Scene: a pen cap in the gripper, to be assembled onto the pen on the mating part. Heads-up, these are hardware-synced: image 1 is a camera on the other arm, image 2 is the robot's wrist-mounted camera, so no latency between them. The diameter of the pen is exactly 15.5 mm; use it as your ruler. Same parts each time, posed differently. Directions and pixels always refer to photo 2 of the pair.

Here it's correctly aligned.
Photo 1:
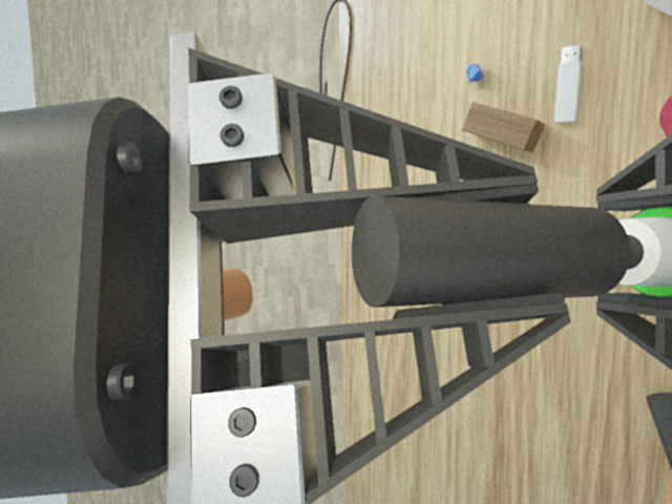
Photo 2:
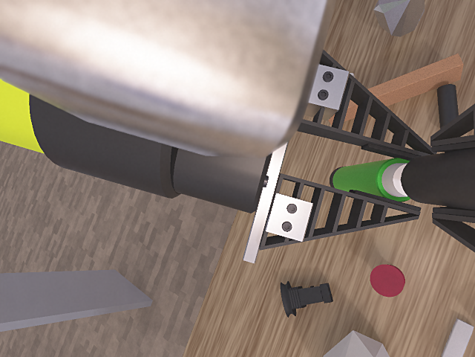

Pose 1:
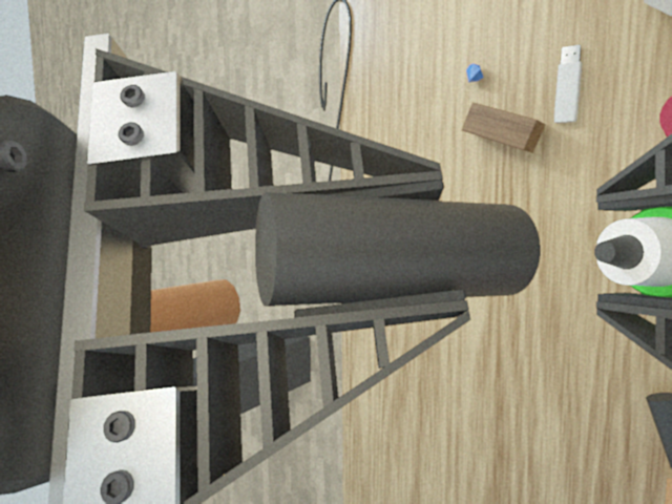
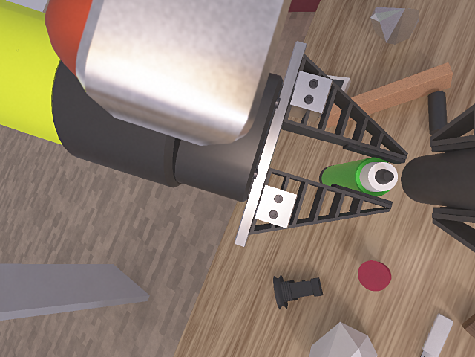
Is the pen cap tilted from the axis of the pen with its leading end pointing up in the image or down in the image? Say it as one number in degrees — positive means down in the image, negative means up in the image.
0
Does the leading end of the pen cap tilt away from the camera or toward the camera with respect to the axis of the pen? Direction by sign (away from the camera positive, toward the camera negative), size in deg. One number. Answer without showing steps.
0
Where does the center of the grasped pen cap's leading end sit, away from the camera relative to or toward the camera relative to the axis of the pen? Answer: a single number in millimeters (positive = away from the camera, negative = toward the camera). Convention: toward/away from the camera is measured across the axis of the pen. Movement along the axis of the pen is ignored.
4.1
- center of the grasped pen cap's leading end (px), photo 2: (424, 179)
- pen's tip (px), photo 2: (388, 176)
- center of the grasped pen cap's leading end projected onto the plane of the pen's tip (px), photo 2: (398, 180)
